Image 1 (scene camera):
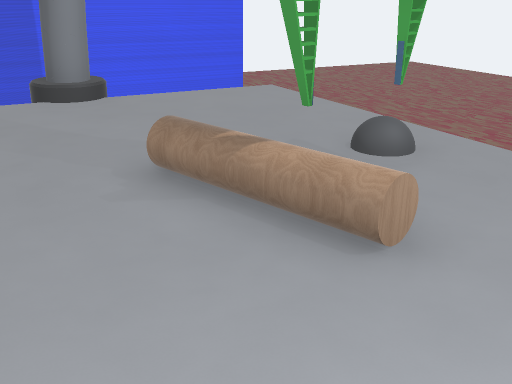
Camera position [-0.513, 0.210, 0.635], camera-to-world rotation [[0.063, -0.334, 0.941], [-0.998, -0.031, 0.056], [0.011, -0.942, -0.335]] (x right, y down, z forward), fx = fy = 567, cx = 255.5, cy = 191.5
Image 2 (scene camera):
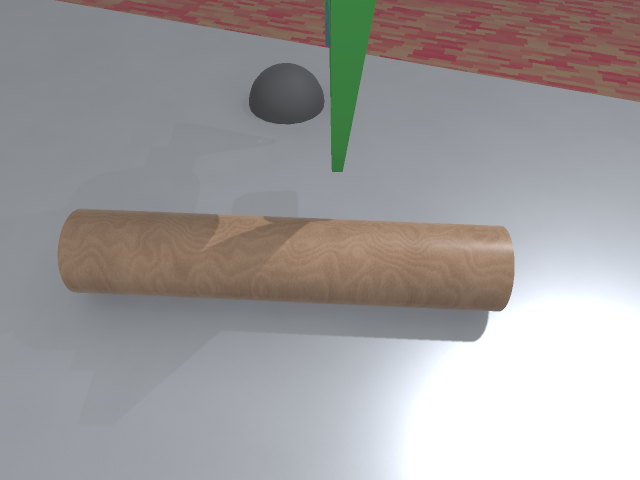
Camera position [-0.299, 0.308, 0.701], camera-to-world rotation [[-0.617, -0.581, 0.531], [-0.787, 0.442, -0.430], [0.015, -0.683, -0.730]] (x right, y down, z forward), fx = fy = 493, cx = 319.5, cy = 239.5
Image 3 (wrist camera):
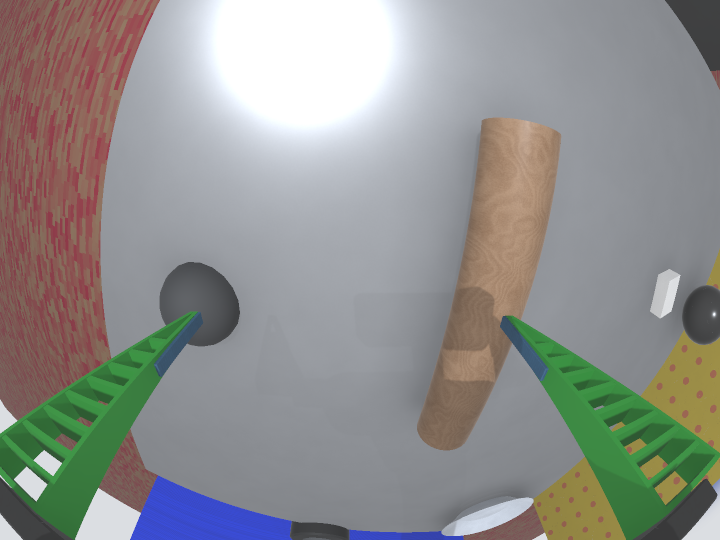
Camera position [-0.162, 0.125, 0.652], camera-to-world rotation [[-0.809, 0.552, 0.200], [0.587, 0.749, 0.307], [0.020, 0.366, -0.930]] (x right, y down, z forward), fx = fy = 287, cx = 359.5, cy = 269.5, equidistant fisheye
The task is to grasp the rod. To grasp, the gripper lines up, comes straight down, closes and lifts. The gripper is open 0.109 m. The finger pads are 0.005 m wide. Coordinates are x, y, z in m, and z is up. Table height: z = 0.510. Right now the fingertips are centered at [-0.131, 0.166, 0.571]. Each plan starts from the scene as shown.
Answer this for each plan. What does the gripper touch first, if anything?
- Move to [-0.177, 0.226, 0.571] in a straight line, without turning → Nothing
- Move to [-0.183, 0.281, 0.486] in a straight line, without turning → The table
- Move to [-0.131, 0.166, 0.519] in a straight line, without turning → The rod
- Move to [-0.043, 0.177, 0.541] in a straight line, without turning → Nothing
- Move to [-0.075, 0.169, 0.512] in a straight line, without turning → The dome
